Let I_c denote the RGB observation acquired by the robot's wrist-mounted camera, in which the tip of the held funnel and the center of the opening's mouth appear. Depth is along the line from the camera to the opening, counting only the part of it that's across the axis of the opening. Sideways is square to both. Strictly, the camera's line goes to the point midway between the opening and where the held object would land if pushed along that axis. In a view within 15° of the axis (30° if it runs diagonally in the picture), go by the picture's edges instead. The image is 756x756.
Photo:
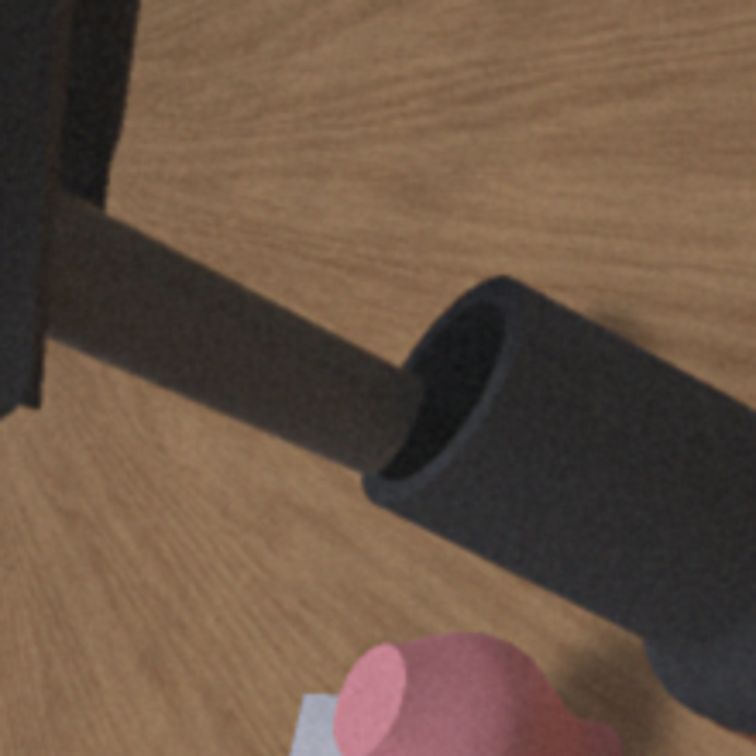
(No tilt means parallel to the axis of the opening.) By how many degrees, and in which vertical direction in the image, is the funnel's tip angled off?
1.5° up

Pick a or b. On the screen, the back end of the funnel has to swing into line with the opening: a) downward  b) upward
b

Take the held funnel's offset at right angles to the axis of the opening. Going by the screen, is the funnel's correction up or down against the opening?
The correction is up on the screen.

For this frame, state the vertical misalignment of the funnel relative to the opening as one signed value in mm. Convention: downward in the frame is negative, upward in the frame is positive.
-4.3 mm

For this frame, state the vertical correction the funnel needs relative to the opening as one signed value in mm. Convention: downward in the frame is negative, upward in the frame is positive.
+4.3 mm
